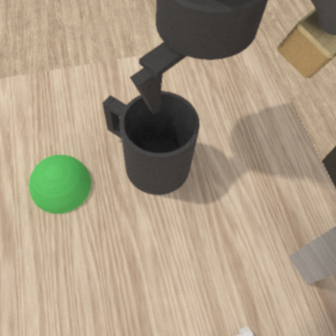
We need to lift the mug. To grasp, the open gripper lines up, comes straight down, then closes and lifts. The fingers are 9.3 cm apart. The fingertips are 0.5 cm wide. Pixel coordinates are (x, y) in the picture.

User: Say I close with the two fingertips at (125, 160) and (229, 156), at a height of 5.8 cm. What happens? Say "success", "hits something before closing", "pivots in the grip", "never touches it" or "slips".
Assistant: slips
